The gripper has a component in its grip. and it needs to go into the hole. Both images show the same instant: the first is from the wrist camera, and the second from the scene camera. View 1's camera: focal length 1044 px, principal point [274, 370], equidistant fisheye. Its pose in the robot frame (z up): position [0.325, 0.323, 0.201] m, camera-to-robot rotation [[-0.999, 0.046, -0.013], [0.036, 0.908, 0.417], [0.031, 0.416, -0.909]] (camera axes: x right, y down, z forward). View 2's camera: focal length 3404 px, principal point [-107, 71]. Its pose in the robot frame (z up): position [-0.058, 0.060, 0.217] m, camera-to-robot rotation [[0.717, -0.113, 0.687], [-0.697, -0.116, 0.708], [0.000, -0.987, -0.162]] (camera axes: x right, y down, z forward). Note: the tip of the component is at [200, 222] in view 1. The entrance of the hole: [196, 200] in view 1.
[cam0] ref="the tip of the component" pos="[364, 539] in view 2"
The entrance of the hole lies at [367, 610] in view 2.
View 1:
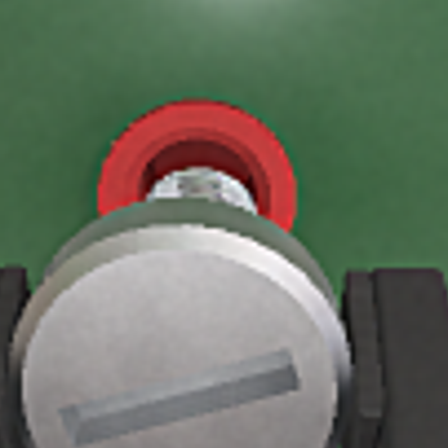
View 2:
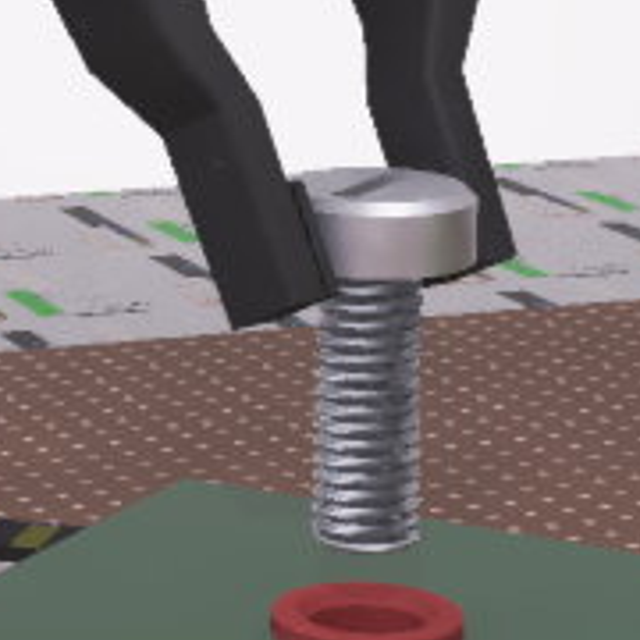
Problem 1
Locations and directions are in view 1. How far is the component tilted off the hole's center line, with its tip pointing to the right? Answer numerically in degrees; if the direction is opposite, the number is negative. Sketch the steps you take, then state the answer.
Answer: Tip at [200, 222]
50 mm back along its center line: [180, 380]
If it were straight, that would be at [180, 380]
The difference has a component of 0.0 px to the left
At about 11.24 px/mm, that's 0.0 / 11.24 = 0.0 mm
Its tail end leans asin(0.0 / 50) = 0° that way
=> 0
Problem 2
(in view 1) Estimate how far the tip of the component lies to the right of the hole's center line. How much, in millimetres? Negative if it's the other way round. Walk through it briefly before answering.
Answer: Tip at [200, 222], hole at [196, 200]
Gap along the axis ≈ 11.3 mm
Pushed straight in, it lands at [202, 200]
Its miss has a component of 6.7 px to the right
Scale that way ≈ 6.96 px/mm
Offset = 6.7 / 6.96 = 1.0 mm
=> 1.0
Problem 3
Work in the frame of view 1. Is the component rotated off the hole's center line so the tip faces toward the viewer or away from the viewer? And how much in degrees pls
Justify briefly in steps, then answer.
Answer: Tip at [200, 222]
50 mm back along its center line: [180, 380]
If it were straight, that would be at [180, 380]
The difference has a component of 0.0 px toward the viewer
At about 10.07 px/mm, that's 0.0 / 10.07 = 0.0 mm
Its tail end leans asin(0.0 / 50) = 0° that way
=> 0 deg
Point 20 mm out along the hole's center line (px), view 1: [190, 241]
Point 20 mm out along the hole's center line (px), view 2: [370, 481]
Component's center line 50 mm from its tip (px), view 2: [372, 209]
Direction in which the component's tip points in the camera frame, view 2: [0.00, 0.99, 0.16]
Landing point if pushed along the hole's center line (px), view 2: [362, 611]
